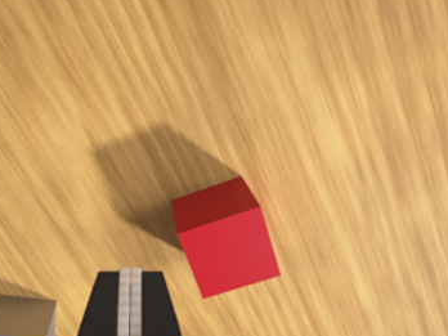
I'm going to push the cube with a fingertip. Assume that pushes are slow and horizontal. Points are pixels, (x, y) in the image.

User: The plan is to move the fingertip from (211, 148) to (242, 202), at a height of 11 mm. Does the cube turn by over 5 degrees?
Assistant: Yes
